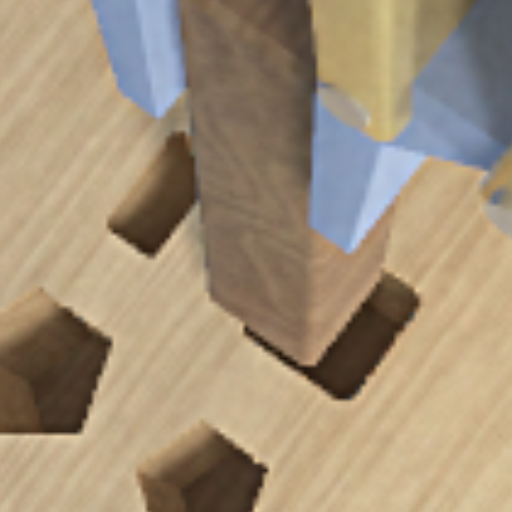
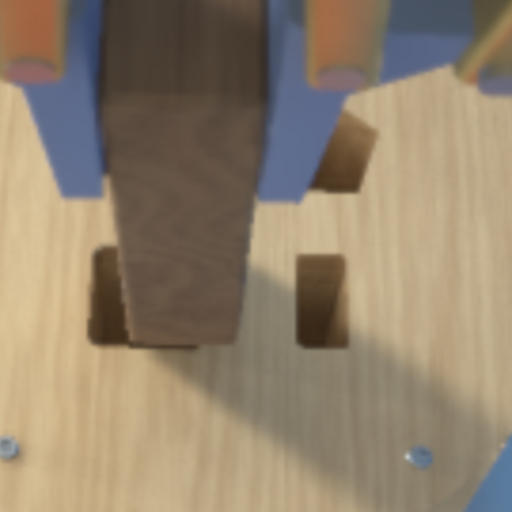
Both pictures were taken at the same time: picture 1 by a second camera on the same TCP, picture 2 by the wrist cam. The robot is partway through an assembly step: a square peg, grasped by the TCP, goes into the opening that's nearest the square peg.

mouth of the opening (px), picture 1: [331, 312]
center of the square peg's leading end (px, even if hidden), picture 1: [295, 284]
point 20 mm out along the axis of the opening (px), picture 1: [321, 285]
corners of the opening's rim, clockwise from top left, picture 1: [317, 220], [425, 297], [345, 405], [237, 327]
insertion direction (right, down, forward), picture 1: [0.06, 0.15, 0.99]
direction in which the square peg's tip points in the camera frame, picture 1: [-0.04, 0.26, 0.96]
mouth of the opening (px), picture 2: [147, 296]
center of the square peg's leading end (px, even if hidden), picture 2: [184, 293]
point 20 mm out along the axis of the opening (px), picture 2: [146, 239]
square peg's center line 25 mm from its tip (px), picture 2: [184, 243]
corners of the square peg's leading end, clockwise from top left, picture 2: [137, 247], [233, 249], [232, 341], [134, 339]
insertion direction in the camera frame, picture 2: [-0.03, 0.41, 0.91]
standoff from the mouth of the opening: 1.4 mm
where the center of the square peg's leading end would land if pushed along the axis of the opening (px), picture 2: [184, 297]
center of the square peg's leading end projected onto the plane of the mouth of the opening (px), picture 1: [296, 286]

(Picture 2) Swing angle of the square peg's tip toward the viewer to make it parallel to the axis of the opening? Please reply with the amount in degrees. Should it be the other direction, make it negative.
8.5

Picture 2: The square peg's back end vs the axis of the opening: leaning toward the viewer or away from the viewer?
toward
